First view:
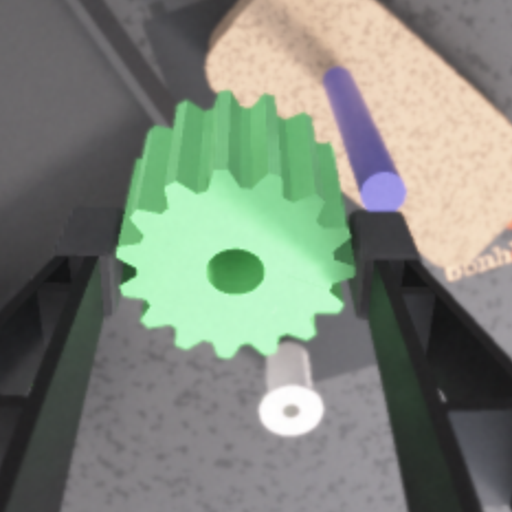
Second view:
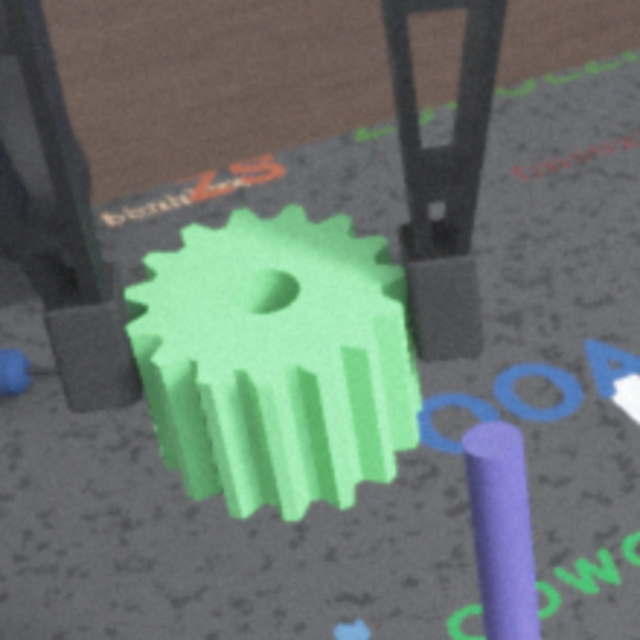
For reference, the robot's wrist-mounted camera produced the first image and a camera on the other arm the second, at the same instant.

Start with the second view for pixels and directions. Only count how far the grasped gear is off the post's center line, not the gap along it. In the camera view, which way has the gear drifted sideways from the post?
To the left

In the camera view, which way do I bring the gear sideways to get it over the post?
To the right

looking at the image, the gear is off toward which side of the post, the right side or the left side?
the left side

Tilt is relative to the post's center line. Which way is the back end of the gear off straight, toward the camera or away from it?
Toward the camera, by 9°.

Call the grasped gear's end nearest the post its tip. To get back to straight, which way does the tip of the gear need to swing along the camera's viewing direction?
Toward the camera
